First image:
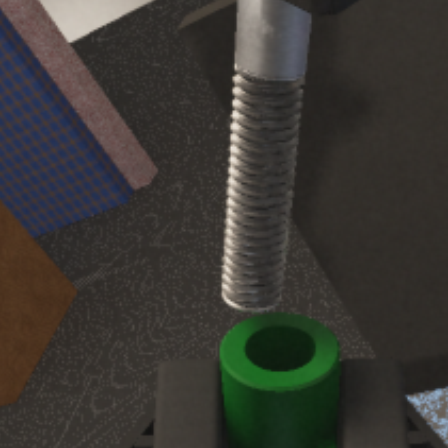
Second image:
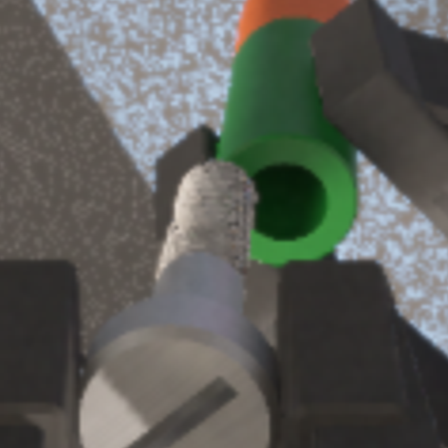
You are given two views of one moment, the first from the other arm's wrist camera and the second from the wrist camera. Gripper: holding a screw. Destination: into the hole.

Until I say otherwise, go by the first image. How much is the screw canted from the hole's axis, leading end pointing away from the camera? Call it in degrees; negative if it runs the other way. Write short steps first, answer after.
If it were straight, the screw would be seen about 53° from end-on
It's seen about 59° from end-on
Its rear end leans 59 - 53 = 6° away from the camera, so its leading end points toward the camera
Answer: -6
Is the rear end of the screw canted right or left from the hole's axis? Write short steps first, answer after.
Leading end at (251, 297)
30 mm back along its center line: (271, 53)
If it were straight, that would be at (239, 63)
The difference has a component of 32.5 px right
At about 9.42 px/mm, that's 32.5 / 9.42 = 3.5 mm
Its rear end leans asin(3.5 / 30) = 7° that way, so its leading end points left
Answer: Right
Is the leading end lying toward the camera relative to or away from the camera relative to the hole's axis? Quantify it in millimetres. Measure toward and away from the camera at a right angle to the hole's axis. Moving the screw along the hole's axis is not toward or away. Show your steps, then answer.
The first image: leading end at (251, 297), hole at (280, 348)
The second image: leading end at (217, 195), hole at (284, 202)
Let g be the gap along the axis, d the offset away from the first image's camera, and s the offset to the right in the first image
s ≈ -3.5 mm
In the first image it looks 6.5 mm out along the axis: 0.77 g + 0.64 d + 0.01 s = 6.5
In the second image it looks -0.3 mm out along the axis: 0.45 g - 0.63 d - 0.64 s = -0.3
Solving: g = 3.2 mm, d = 6.3 mm
Answer: Away, 6.3 mm
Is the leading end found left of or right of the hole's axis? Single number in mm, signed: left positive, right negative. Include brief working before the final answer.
Leading end at (251, 297), hole at (280, 348)
Gap along the axis ≈ 3.3 mm
Pushed straight in, it lands at (252, 318)
Its miss has a component of 26.6 px left
Scale that way ≈ 7.64 px/mm
Offset = 26.6 / 7.64 = 3.5 mm
Answer: 3.5
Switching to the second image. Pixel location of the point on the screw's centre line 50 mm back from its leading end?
(179, 397)
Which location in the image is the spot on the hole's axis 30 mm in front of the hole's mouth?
(273, 352)
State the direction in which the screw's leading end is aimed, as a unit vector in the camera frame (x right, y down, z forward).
[0.08, -0.43, 0.90]
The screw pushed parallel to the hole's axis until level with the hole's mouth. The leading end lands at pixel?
(219, 181)
